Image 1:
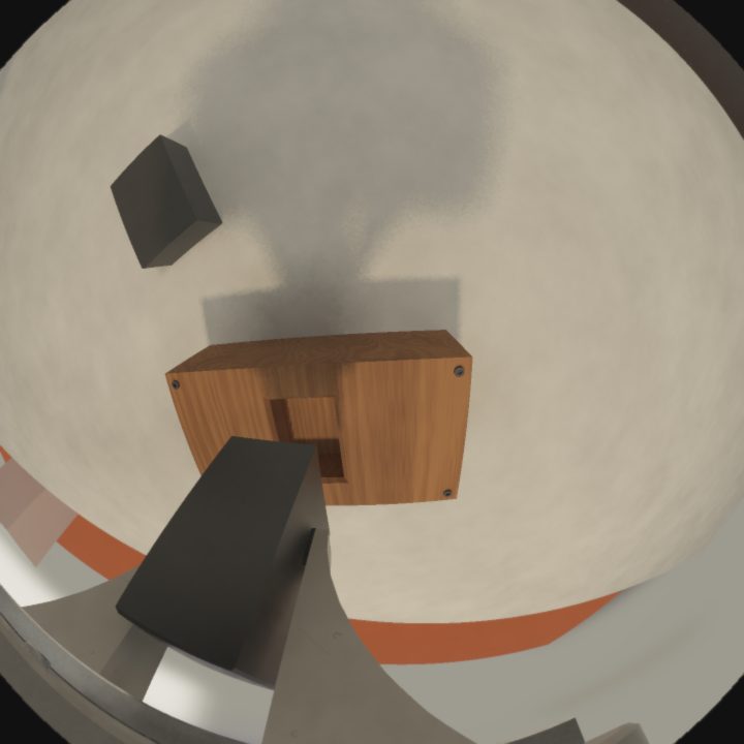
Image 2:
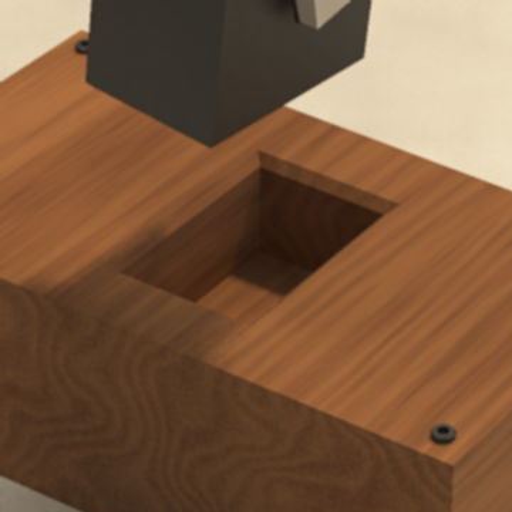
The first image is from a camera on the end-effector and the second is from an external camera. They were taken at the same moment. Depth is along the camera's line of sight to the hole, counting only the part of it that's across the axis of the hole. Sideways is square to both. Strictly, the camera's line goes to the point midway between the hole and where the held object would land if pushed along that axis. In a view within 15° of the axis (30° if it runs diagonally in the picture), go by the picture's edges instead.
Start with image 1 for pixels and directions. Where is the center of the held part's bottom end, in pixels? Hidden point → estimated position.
(284, 489)
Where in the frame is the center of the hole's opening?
(307, 443)
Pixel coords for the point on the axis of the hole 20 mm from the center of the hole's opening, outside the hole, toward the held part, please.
(298, 473)
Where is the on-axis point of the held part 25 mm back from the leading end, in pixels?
(258, 551)
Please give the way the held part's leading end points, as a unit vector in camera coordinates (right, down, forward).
[0.09, -0.41, 0.91]
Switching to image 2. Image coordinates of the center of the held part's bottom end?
(227, 74)
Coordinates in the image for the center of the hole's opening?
(254, 234)
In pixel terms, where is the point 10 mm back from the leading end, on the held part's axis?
(232, 23)
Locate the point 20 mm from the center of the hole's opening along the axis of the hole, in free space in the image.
(253, 139)
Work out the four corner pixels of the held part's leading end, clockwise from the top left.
(91, 86), (243, 4), (357, 62), (210, 148)
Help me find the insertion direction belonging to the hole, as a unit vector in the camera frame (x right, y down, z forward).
[-0.08, 0.80, 0.60]
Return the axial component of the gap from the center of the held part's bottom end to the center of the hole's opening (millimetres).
36.5
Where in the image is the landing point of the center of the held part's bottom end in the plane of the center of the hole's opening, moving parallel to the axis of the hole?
(230, 251)
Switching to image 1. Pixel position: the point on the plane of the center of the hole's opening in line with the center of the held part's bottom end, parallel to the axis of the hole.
(305, 430)
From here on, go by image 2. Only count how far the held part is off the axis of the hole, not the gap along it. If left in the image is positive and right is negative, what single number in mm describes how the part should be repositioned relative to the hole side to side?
-4.3 mm
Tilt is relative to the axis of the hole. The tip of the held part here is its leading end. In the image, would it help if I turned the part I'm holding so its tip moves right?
Yes
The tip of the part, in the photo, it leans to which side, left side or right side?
left
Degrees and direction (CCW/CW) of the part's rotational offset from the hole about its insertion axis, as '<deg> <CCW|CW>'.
3 CW
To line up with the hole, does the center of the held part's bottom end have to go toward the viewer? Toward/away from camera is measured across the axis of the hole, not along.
No
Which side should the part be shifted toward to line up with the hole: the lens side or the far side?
the far side
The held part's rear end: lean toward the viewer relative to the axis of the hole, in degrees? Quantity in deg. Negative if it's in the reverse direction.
1
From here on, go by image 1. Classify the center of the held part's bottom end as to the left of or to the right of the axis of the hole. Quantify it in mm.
2.6 mm left
